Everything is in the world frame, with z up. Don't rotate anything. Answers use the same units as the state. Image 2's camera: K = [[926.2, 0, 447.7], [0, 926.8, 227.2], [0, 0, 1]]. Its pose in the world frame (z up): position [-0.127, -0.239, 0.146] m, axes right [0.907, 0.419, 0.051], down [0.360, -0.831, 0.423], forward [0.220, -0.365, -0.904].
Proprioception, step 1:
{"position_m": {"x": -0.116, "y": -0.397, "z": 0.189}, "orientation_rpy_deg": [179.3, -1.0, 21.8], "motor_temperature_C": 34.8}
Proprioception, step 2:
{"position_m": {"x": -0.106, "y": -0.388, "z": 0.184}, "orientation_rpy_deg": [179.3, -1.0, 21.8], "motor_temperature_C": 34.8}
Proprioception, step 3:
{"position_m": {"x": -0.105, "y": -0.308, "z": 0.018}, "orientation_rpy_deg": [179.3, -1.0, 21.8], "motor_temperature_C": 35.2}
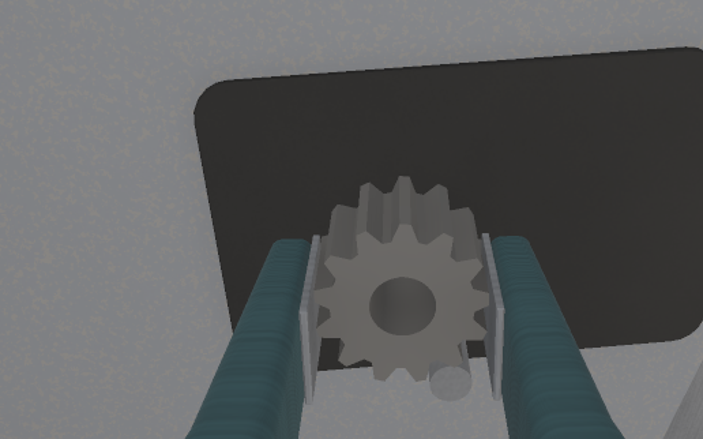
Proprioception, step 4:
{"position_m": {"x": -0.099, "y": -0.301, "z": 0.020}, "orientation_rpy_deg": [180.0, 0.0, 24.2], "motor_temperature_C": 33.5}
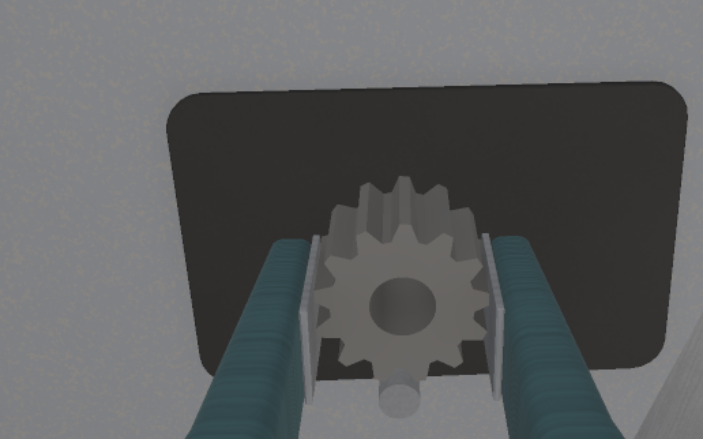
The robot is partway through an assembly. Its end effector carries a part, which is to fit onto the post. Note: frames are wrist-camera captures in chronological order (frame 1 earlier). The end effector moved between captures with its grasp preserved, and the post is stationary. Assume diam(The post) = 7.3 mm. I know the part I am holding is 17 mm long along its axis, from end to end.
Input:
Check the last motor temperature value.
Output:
33.5 C
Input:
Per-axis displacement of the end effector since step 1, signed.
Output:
{"x": 0.017, "y": 0.096, "z": -0.169}
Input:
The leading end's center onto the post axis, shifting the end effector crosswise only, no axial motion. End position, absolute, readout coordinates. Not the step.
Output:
{"x": -0.087, "y": -0.330, "z": 0.020}
